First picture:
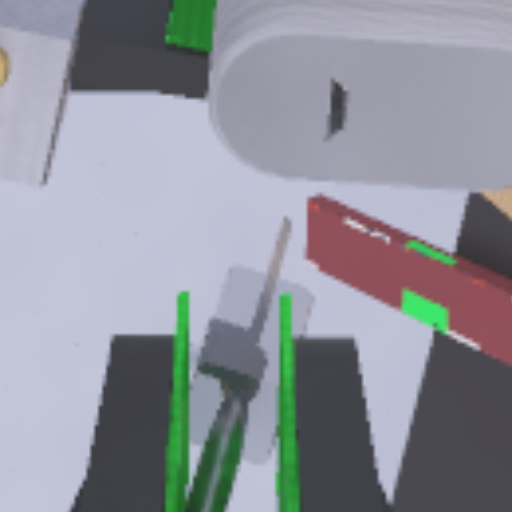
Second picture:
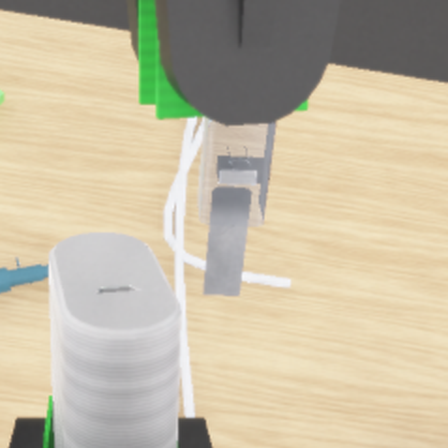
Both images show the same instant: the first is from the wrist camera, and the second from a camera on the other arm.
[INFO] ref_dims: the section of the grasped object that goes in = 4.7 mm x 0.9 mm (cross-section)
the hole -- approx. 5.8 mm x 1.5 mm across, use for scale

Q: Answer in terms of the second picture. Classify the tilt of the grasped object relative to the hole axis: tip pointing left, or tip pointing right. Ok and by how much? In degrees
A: left, 2 deg
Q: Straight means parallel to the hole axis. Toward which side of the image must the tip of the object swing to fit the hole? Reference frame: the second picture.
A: Right
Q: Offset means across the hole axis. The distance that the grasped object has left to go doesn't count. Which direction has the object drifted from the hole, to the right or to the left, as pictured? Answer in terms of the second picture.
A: It has drifted to the right.
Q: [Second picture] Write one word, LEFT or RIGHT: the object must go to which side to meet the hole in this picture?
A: LEFT
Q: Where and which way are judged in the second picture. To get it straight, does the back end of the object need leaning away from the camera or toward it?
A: Away from the camera
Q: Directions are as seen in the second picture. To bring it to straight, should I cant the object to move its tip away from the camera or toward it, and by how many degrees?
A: Tip toward the camera, 8°
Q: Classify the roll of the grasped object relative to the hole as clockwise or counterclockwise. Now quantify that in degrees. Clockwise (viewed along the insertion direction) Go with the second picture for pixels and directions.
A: clockwise, 11 deg
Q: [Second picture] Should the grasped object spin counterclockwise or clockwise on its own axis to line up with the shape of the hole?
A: counterclockwise
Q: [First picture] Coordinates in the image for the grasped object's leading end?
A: [283, 236]
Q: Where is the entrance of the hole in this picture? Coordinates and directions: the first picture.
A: [338, 110]
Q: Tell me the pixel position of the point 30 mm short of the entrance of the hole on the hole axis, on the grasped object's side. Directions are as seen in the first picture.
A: [350, 309]
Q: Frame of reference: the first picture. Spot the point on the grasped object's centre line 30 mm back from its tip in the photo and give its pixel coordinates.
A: [222, 449]
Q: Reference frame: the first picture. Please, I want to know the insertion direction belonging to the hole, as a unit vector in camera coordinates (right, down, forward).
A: [0.03, -0.35, 0.94]
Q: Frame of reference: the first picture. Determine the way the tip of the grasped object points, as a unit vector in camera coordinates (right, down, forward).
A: [0.17, -0.33, 0.93]
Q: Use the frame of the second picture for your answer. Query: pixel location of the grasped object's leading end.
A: [220, 293]
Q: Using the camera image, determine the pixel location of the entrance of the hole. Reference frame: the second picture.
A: [116, 288]
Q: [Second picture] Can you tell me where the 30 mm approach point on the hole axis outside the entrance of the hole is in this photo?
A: [117, 60]
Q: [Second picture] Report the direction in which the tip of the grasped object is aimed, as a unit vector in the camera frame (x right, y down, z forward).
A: [-0.02, 0.88, 0.47]
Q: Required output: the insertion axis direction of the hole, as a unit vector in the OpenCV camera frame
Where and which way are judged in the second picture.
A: [0.00, 0.94, 0.34]
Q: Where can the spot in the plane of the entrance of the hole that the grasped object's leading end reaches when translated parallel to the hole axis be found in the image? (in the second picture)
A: [220, 295]
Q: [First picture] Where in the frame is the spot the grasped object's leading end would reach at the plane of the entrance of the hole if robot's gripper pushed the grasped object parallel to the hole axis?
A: [283, 235]
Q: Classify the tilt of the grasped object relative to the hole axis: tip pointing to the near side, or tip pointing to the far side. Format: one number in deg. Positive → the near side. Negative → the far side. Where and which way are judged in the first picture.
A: -1
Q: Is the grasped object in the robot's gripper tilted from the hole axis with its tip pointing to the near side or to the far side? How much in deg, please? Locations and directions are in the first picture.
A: far side, 1 deg
